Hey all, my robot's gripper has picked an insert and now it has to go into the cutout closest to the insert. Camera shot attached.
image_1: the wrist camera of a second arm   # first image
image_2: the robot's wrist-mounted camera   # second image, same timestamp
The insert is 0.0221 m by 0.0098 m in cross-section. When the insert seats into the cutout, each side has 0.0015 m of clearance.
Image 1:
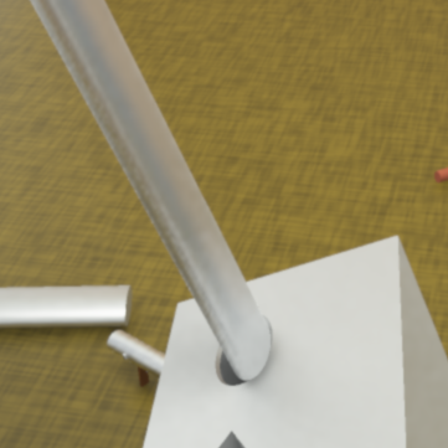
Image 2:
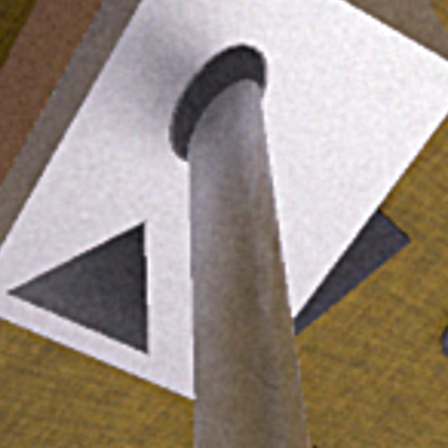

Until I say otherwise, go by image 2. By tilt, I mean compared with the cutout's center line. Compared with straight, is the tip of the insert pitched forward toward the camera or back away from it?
The tip is pitched forward toward the camera.
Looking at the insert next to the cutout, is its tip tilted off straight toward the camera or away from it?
Its tip is tilted off toward the camera.
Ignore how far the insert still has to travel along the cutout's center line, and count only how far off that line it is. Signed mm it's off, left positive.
-0.6 mm
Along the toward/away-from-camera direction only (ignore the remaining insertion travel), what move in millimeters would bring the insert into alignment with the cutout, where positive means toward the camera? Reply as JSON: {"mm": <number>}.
{"mm": 4.0}
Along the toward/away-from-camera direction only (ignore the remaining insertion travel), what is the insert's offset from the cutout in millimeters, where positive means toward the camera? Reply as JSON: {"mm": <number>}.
{"mm": -4.0}
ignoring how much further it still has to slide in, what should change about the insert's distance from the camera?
make it closer
